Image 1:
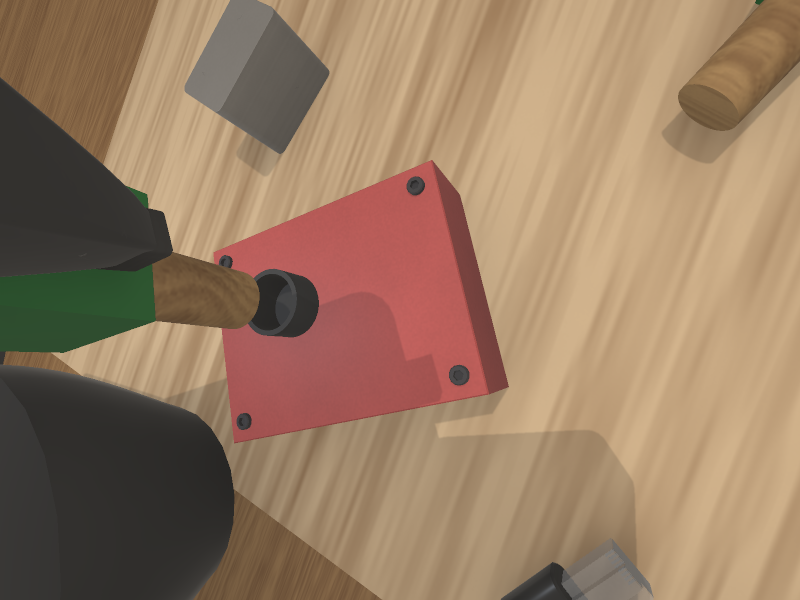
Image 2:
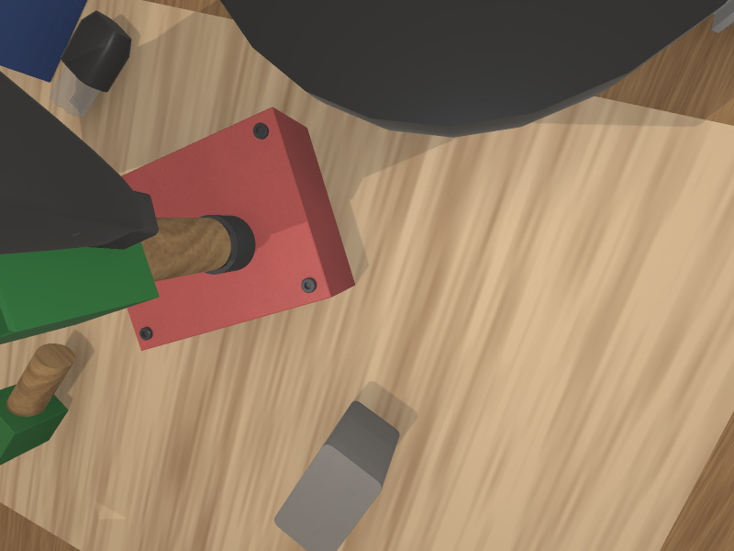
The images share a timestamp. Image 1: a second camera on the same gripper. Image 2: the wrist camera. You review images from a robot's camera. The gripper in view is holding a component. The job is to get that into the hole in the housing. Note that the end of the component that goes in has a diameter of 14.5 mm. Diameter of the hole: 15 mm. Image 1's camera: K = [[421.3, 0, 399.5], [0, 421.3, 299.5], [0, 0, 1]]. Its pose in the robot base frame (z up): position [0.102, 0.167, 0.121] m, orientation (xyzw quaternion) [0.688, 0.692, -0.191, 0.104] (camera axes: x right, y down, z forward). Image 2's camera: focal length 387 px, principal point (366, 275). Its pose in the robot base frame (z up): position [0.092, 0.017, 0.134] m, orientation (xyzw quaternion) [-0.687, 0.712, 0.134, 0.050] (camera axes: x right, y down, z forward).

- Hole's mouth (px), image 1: (269, 301)
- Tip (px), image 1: (236, 300)
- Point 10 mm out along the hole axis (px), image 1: (240, 297)
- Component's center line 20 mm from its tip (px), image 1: (165, 286)
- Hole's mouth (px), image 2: (211, 244)
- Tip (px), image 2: (208, 244)
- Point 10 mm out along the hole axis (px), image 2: (187, 246)
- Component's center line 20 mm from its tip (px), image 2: (148, 250)
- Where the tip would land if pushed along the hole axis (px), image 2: (224, 243)
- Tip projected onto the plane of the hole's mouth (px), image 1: (256, 303)
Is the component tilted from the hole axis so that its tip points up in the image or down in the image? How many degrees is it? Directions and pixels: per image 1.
1° down
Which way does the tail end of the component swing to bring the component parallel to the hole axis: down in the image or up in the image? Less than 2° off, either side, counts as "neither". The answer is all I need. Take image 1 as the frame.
neither
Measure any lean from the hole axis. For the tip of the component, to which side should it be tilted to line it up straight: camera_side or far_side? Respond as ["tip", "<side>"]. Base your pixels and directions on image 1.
["tip", "camera_side"]
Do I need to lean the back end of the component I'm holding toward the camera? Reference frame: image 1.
No.
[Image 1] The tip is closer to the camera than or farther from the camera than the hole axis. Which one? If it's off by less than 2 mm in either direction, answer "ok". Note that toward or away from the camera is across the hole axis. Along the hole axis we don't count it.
Farther
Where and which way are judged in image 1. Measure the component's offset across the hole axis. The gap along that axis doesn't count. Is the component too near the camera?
No
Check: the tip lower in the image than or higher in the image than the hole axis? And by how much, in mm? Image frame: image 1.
1.0 mm lower
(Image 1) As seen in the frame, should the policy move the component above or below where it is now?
Above
